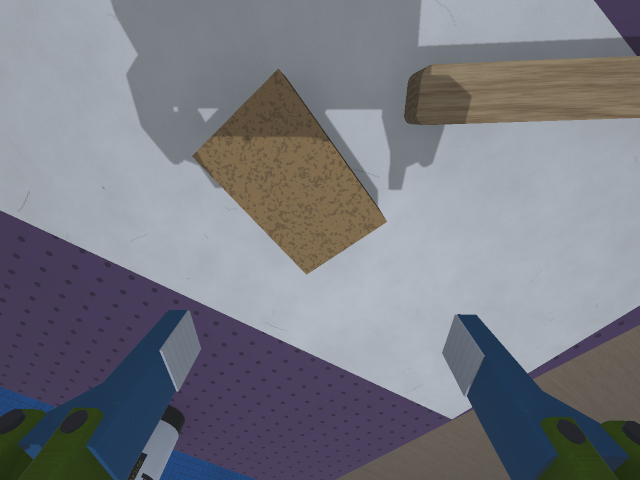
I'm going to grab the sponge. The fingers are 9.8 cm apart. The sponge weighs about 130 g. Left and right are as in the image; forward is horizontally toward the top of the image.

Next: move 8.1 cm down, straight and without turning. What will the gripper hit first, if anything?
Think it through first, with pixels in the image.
Path of the gripper's tip: (321, 332) to (322, 239)
Height above the table: 9.3 cm to 1.2 cm
Nothing is in the way.
Answer: Nothing

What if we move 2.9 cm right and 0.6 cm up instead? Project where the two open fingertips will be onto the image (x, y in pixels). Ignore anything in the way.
(266, 344) and (536, 349)

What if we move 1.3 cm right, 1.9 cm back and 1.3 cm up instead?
(225, 393) and (485, 398)
